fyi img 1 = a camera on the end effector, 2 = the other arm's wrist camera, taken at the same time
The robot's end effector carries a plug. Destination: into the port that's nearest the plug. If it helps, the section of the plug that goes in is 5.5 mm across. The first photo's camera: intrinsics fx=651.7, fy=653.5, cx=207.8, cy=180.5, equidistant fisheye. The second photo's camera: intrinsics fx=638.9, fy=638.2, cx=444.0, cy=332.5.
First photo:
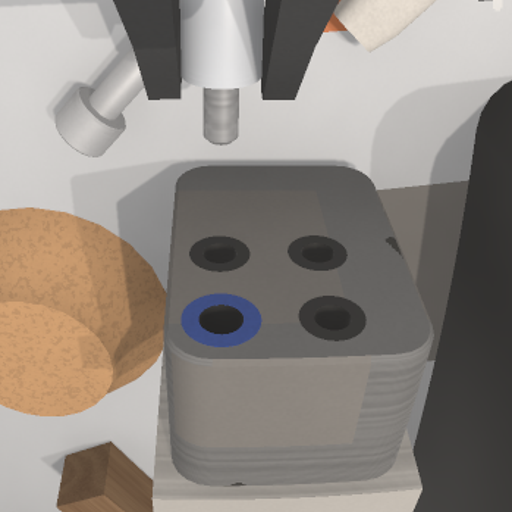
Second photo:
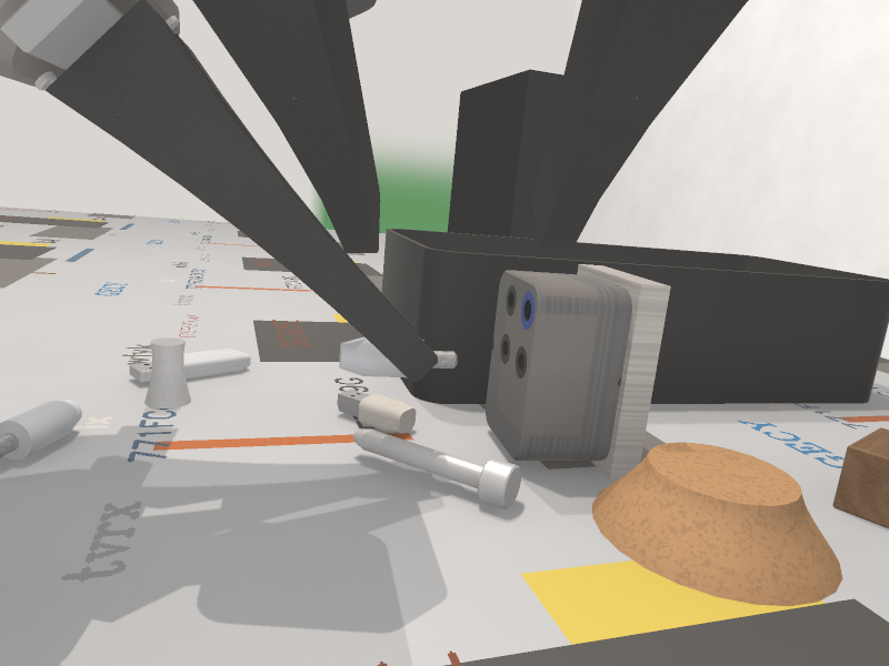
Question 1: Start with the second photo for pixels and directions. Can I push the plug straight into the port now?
Yes. It's lined up and straight, so push it straight in.
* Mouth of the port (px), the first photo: (219,253)
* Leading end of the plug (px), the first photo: (220,139)
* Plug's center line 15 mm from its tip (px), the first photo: (221,49)
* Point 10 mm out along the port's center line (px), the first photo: (220,204)
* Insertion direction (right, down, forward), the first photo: [0.00, 0.87, 0.49]
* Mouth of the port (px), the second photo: (521,362)
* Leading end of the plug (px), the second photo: (455,360)
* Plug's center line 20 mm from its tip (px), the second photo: (393,357)
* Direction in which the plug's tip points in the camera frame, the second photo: [0.97, 0.05, 0.22]
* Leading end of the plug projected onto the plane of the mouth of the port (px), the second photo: (521,362)
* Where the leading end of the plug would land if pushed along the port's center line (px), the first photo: (219,253)
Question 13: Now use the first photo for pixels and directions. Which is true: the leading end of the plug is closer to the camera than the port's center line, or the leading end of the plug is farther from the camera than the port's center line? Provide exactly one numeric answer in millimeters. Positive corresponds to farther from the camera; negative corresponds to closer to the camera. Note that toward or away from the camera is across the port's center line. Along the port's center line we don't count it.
0.0
